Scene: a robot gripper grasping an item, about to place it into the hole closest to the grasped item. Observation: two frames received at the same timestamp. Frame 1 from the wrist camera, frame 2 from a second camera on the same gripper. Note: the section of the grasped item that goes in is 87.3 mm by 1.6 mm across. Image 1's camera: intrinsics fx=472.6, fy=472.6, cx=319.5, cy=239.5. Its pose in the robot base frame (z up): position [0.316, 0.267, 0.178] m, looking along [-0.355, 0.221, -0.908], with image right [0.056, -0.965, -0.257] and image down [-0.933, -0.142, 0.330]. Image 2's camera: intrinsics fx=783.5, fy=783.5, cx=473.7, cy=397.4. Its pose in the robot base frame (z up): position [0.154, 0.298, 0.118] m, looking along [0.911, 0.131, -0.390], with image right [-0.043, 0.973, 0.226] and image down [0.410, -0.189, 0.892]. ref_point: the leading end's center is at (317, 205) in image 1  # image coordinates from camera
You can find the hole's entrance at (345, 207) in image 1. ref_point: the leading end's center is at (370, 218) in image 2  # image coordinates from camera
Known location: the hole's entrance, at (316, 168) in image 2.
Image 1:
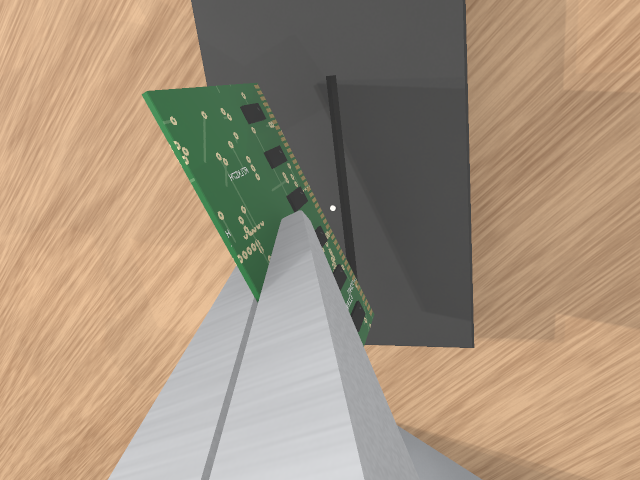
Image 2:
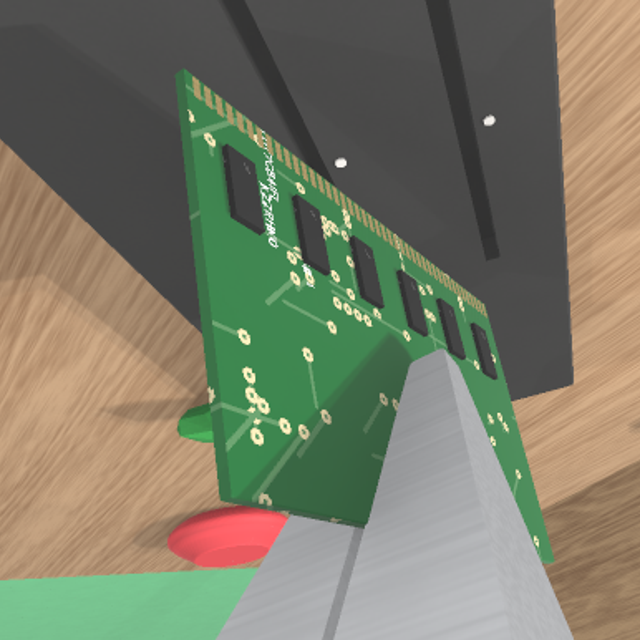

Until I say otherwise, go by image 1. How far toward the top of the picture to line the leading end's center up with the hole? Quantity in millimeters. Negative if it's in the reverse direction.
-3.1
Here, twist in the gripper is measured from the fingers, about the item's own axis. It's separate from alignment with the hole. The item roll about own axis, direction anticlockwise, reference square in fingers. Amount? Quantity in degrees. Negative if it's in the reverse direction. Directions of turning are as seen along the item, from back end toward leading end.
-1
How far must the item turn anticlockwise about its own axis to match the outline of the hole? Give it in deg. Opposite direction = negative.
-20
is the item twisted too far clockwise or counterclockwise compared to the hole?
counterclockwise
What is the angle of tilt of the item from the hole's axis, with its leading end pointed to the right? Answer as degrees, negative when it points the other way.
0
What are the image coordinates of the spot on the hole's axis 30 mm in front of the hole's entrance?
(324, 234)
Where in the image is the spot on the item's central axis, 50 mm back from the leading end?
(262, 260)
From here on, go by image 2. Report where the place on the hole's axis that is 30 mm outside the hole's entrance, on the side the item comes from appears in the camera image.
(343, 310)
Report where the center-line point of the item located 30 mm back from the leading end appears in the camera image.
(402, 365)
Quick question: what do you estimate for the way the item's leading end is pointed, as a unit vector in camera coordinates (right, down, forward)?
[-0.23, -0.89, 0.39]
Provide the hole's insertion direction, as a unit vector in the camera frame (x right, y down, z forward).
[-0.23, -0.89, 0.39]
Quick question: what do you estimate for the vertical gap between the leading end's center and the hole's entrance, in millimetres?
10.7 mm
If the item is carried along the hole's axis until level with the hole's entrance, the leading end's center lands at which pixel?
(360, 172)
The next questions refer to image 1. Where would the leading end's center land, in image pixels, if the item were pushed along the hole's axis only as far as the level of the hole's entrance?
(324, 197)
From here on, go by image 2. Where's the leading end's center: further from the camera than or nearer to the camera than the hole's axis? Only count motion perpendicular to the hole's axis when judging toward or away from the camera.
Further
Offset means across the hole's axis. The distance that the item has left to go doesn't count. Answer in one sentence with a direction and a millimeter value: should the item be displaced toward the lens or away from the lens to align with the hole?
It should be displaced 2.8 mm toward the lens.
